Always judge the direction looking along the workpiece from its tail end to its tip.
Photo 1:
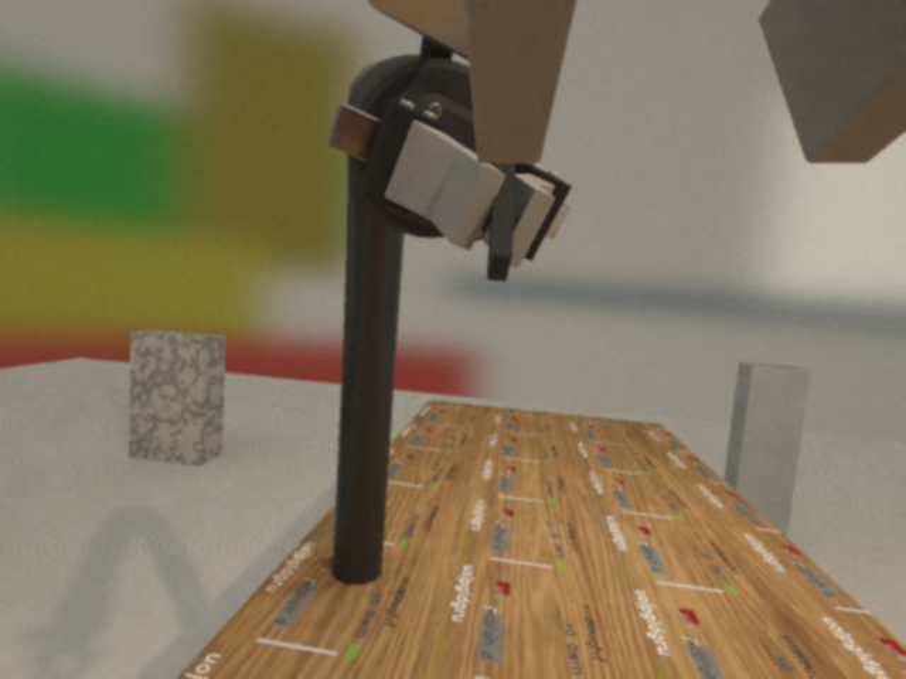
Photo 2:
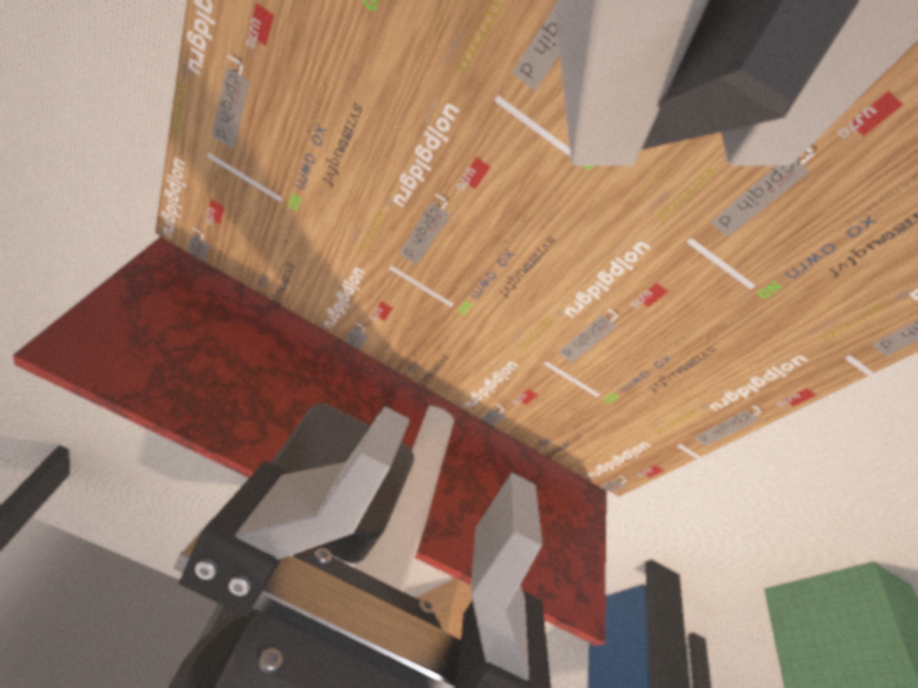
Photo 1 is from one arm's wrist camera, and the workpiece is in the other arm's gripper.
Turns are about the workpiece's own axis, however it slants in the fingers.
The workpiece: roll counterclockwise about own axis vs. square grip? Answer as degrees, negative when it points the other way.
-27
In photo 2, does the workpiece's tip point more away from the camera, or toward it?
Away
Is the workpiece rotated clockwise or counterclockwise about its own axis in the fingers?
Clockwise
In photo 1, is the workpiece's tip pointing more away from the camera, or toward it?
Toward
